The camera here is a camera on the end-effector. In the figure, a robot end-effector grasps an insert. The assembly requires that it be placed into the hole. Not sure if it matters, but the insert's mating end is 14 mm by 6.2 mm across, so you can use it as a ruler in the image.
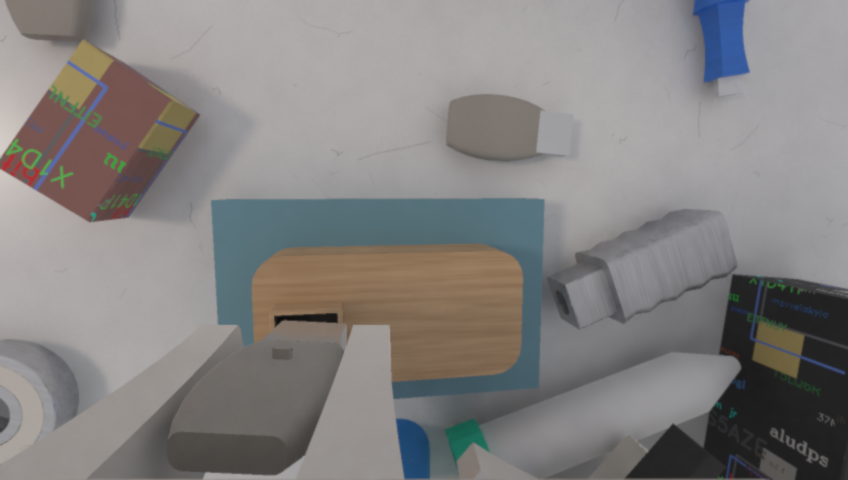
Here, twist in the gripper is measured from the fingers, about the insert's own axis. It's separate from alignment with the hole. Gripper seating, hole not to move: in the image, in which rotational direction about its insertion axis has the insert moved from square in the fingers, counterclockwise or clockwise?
Clockwise
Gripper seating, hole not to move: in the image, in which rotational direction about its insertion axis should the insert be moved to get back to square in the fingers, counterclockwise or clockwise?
Counterclockwise
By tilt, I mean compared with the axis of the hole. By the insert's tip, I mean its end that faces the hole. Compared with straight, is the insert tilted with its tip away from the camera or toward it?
It's tilted with its tip toward the camera.
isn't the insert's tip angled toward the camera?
yes
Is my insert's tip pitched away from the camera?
No.
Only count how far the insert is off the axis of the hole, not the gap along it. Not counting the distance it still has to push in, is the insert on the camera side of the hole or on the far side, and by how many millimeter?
On the camera side, 3.4 mm.
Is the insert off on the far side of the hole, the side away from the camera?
No
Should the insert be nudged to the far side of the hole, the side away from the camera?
Yes
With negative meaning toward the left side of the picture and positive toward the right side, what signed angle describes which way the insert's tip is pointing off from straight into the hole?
+8.7°
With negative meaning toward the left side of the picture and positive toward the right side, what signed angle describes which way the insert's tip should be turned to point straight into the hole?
-8.7°
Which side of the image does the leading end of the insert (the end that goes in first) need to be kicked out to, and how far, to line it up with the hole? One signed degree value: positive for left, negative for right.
8.7°
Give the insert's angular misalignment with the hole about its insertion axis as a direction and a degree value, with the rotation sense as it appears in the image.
clockwise 3.0 deg
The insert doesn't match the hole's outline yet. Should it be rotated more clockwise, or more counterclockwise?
It should be rotated more counterclockwise.
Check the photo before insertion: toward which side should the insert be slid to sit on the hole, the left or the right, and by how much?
The left, 2.3 mm
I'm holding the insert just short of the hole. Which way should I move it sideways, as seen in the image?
Left.
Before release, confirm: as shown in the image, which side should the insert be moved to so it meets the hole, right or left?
Left
